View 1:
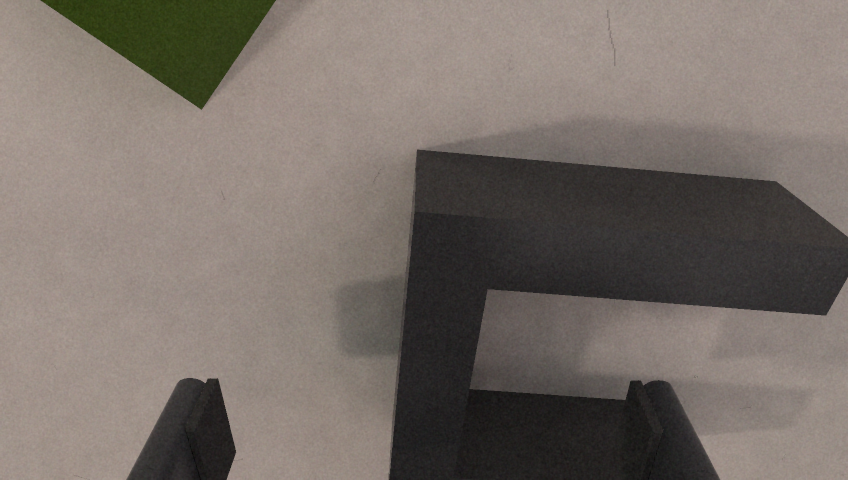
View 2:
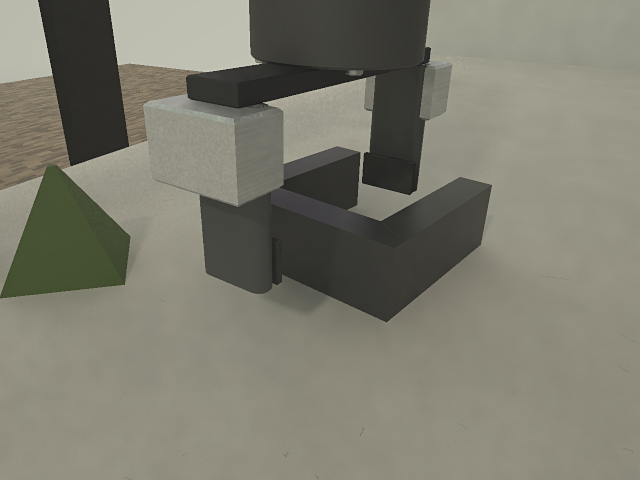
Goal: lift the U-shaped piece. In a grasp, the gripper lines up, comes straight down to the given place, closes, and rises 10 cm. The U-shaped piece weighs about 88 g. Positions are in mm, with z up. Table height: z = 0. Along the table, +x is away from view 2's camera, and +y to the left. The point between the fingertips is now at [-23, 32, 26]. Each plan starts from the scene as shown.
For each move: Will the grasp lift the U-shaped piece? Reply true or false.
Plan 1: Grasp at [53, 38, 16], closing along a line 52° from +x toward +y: true
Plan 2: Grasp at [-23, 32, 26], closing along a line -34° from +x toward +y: true
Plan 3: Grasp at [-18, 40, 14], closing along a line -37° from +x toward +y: true
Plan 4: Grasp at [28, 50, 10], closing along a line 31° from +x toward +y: false
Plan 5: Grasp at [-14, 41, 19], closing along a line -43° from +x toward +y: true
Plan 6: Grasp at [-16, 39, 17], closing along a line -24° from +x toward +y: true
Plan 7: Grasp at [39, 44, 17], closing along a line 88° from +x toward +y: true
